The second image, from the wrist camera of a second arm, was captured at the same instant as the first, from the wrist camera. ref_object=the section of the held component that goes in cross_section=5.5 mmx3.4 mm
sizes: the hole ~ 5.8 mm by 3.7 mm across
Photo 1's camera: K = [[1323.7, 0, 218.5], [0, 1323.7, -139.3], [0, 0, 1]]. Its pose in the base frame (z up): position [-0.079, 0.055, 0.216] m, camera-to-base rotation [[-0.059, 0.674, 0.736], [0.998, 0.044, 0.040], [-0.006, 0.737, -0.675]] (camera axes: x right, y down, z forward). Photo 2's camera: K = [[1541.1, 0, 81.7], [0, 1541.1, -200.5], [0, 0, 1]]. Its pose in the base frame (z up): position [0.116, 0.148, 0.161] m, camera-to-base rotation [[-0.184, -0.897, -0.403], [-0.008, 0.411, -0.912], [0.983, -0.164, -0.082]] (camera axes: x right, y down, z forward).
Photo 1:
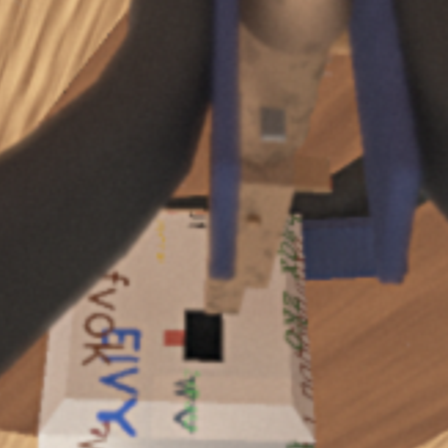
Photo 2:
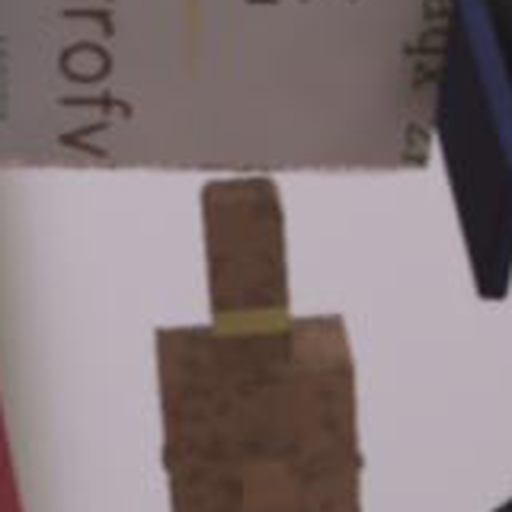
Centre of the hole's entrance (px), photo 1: (203, 335)
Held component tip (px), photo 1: (221, 293)
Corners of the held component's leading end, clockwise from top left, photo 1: (208, 272), (234, 274), (234, 314), (207, 312)
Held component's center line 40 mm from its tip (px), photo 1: (277, 36)
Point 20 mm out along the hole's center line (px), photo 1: (214, 208)
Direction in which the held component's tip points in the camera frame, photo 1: [-0.11, 0.73, 0.67]
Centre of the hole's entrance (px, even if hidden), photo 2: (243, 89)
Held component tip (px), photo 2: (240, 189)
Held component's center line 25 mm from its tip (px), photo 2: (261, 471)
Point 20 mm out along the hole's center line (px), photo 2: (226, 319)
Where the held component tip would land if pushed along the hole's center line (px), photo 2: (246, 101)
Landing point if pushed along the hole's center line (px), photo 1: (216, 336)
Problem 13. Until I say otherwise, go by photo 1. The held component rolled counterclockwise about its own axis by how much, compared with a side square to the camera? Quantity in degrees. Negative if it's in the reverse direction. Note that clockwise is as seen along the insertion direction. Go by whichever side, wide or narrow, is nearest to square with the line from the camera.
+11
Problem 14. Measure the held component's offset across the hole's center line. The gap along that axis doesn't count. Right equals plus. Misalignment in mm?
1.4 mm
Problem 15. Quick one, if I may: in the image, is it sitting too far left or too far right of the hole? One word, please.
right
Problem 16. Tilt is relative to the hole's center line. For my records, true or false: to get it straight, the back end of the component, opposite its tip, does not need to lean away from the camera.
False
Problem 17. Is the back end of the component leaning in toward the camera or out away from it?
toward
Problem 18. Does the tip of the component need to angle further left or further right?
Further right
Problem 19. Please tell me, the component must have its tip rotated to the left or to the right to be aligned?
To the right.
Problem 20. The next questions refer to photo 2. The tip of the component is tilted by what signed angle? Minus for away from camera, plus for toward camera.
-2°
